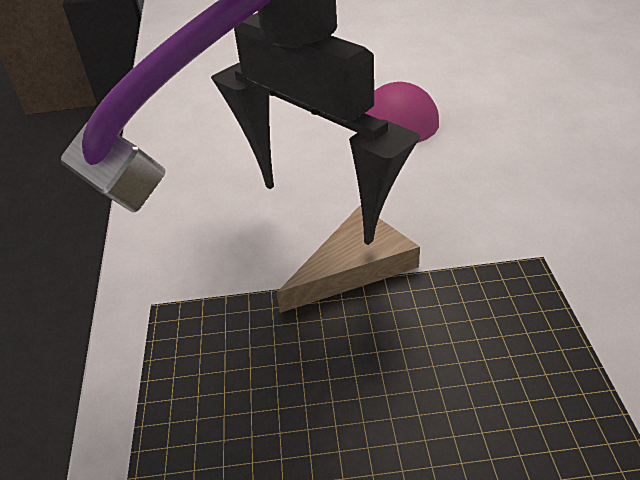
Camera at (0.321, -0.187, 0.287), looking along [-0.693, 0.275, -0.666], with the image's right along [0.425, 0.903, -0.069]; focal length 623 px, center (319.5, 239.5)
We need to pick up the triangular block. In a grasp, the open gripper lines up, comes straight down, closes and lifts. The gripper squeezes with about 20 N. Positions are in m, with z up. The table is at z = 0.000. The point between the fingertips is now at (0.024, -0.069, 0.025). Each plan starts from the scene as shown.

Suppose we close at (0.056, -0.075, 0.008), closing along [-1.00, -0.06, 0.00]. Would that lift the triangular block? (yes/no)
yes

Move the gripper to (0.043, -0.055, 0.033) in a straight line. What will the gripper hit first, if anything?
Nothing

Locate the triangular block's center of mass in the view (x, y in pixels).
(354, 256)

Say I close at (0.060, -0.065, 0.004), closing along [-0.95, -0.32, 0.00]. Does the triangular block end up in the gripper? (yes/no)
yes

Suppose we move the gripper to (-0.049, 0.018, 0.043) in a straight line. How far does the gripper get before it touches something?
All the way

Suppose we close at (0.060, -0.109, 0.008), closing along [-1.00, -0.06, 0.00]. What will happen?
It's held firmly, and lifts cleanly.

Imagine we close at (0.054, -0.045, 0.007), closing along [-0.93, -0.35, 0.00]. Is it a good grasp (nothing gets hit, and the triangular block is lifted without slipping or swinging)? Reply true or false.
true

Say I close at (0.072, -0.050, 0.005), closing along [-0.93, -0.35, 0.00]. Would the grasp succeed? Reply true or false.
true

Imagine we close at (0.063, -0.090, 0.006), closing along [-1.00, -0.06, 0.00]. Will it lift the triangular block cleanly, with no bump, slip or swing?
Yes

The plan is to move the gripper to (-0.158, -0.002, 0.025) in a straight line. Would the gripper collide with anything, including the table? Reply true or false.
false
